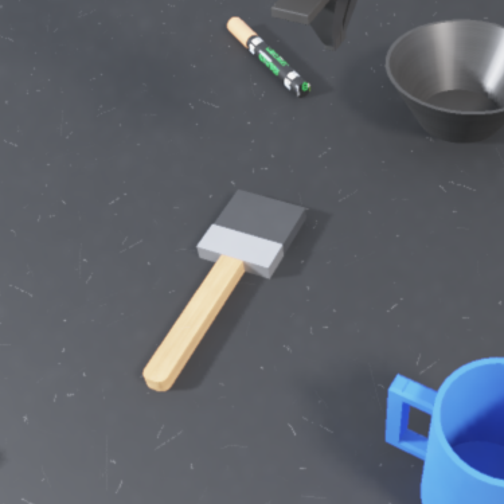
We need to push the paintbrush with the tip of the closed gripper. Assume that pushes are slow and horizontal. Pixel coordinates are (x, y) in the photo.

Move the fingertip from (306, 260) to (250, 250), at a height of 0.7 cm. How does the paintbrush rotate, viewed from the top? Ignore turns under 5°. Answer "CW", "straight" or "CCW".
CCW
